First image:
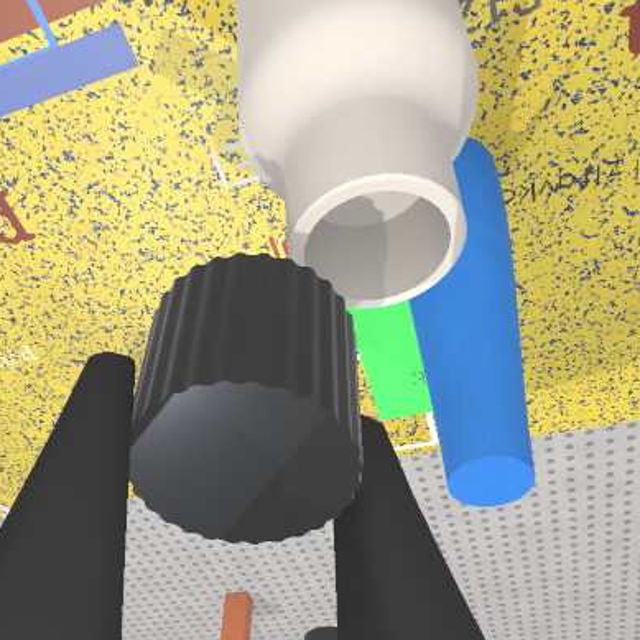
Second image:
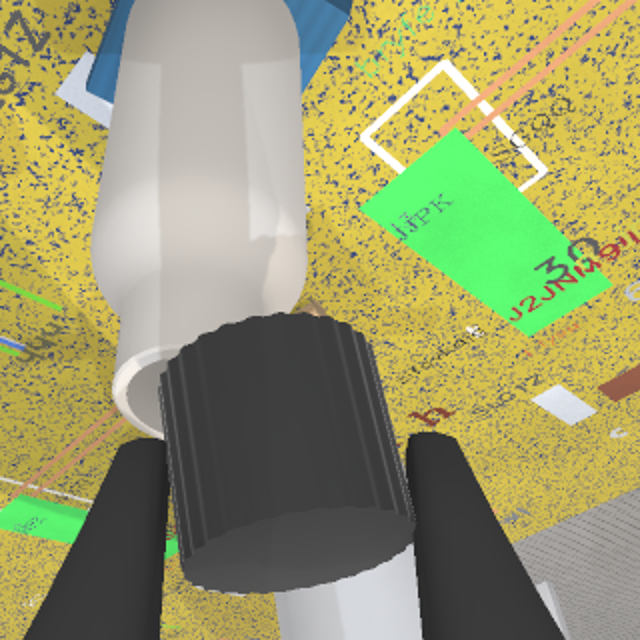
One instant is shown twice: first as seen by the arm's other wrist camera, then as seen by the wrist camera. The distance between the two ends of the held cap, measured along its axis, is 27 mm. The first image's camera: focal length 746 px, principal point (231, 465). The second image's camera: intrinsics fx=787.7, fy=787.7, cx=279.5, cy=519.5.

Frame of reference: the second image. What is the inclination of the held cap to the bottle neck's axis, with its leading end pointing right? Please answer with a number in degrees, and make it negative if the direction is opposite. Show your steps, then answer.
Leading end at (267, 380)
20 mm back along its center line: (291, 509)
If it were straight, that would be at (267, 500)
The difference has a component of 26.1 px right
At about 7.65 px/mm, that's 26.1 / 7.65 = 3.4 mm
Its back end leans asin(3.4 / 20) = 10° that way, so its leading end points left
Final answer: -10
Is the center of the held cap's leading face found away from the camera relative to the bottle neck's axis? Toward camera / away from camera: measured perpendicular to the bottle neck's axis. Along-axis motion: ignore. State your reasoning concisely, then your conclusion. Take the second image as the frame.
The second image: leading end at (267, 380), bottle neck at (191, 400)
The first image: leading end at (252, 342), bottle neck at (376, 250)
Let g be the gap along the axis, d the offset away from the second image's camera, and s the offset to the right in the second image
s ≈ 11.4 mm
In the second image it looks -3.7 mm out along the axis: 0.78 g + 0.63 d - 0.03 s = -3.7
In the first image it looks 9.6 mm out along the axis: 0.7 g - 0.51 d - 0.5 s = 9.6
Solving: g = 9.4 mm, d = -17.0 mm
Final answer: No
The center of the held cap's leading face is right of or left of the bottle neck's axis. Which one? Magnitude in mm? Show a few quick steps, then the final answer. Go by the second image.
Leading end at (267, 380), bottle neck at (191, 400)
Gap along the axis ≈ 9.5 mm
Pushed straight on, it lands at (267, 330)
Its miss has a component of 73.0 px right
Scale that way ≈ 6.42 px/mm
Offset = 73.0 / 6.42 = 11.4 mm
Final answer: 11.4 mm right
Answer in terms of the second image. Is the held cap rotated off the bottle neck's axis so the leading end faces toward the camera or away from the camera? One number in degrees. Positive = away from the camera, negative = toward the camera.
-8
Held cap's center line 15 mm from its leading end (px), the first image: (246, 410)
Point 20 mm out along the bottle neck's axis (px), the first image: (392, 357)
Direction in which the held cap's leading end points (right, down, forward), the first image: [0.07, -0.74, 0.67]
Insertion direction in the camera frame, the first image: [-0.01, -0.86, 0.51]
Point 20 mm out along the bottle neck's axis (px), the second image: (185, 504)
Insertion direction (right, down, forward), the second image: [-0.01, -0.86, 0.51]
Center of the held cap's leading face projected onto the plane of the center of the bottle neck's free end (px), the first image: (251, 295)
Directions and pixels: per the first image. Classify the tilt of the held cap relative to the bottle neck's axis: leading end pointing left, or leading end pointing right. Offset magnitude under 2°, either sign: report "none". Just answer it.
Right
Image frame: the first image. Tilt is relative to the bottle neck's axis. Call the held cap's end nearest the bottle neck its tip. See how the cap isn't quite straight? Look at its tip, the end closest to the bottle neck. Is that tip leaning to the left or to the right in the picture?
Right
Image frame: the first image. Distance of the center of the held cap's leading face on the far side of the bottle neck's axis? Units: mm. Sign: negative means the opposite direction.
6.5
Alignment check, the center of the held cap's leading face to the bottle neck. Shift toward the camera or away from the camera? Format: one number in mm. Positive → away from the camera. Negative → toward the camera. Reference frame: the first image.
-6.5
